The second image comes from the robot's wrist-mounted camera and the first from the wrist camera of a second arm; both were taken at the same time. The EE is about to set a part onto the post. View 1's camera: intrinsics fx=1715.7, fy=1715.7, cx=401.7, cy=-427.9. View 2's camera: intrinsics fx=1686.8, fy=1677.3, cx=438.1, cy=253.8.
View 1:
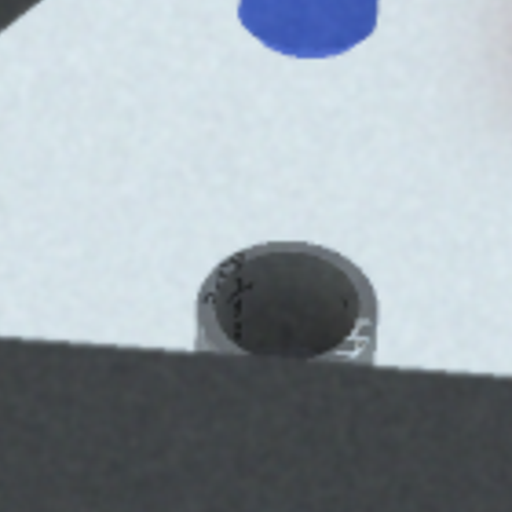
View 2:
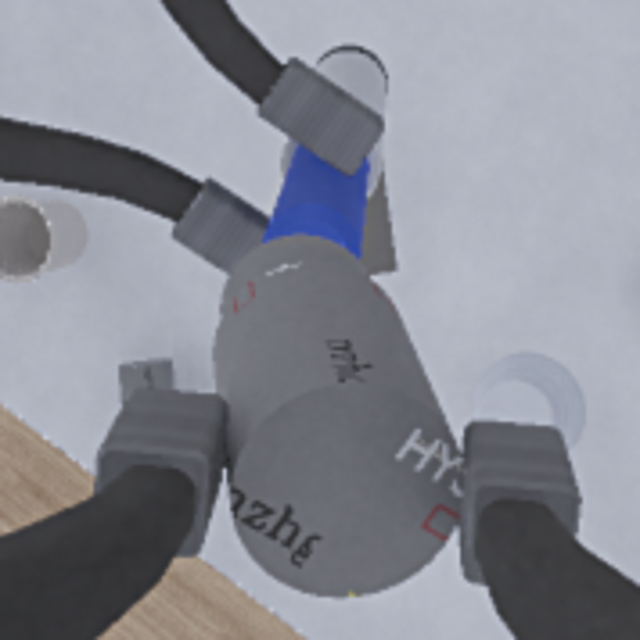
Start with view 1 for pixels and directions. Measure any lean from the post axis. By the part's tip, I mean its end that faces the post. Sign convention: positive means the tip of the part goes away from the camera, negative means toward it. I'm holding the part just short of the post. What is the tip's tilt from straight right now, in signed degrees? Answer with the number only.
-9

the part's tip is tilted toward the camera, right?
yes

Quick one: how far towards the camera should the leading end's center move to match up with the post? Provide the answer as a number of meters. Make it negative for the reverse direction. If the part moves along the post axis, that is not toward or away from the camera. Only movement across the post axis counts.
-0.0002

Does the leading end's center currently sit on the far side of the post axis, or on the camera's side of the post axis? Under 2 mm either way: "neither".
neither

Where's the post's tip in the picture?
[306, 34]

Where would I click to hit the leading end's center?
[287, 304]

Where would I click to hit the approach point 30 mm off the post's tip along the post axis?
[280, 306]

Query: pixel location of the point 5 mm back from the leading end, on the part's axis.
[285, 342]

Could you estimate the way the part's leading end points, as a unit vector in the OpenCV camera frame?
[0.06, -0.93, -0.36]

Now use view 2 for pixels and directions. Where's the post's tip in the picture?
[310, 254]

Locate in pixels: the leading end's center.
[298, 308]

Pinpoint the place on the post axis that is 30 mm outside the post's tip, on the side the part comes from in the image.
[296, 314]

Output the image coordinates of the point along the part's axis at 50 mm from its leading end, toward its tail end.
[348, 488]

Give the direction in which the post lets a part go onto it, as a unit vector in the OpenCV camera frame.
[-0.02, -0.24, 0.97]

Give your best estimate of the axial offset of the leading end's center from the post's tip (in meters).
0.0295 m

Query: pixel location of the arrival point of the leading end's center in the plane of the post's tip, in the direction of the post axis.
[311, 250]

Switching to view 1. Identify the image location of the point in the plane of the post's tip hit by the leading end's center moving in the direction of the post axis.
[312, 35]

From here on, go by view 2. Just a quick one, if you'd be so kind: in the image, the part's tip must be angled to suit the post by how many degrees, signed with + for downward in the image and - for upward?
+4°
